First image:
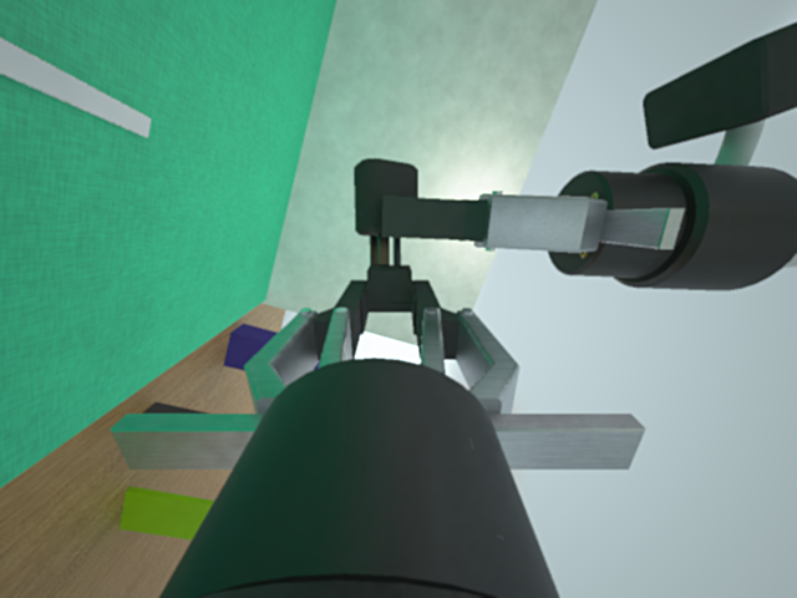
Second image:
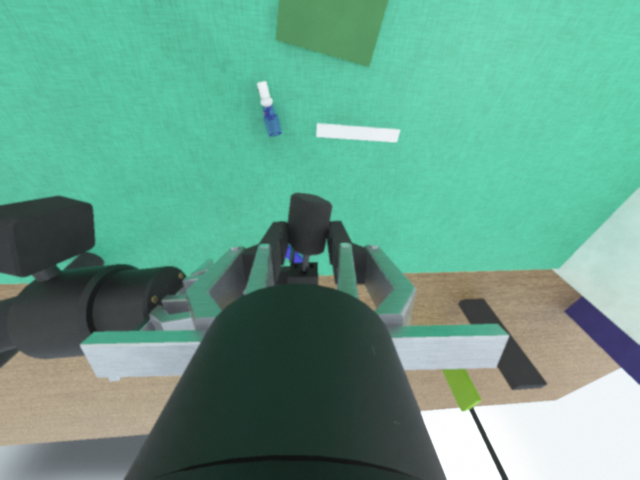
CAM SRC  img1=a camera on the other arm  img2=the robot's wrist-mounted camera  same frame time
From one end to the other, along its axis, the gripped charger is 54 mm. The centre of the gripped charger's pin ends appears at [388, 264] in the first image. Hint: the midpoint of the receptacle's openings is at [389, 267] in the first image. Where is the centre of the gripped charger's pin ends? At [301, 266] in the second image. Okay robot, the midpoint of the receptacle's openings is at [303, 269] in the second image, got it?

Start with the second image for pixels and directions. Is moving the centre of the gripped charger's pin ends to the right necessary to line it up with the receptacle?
yes
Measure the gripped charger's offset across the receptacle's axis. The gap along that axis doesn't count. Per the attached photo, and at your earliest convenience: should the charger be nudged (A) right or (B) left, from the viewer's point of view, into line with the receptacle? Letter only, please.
A
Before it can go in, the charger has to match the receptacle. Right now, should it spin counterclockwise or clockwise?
clockwise
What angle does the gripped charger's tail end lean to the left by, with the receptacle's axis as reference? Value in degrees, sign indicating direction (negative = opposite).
-9.3
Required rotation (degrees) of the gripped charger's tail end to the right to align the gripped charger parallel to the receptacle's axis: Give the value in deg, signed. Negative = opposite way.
-9.3
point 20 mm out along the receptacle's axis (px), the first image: [389, 232]
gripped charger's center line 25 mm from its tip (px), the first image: [387, 220]
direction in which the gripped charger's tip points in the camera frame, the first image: [0.01, 0.99, 0.11]
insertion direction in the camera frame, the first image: [0.00, 0.96, 0.27]
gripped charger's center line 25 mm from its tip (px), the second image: [305, 236]
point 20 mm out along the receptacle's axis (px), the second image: [302, 244]
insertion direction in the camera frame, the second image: [0.00, 0.94, 0.35]
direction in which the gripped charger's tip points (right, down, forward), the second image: [-0.16, 0.93, 0.34]
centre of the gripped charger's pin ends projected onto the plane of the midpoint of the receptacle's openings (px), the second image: [301, 268]
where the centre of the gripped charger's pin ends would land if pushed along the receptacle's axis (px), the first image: [388, 268]
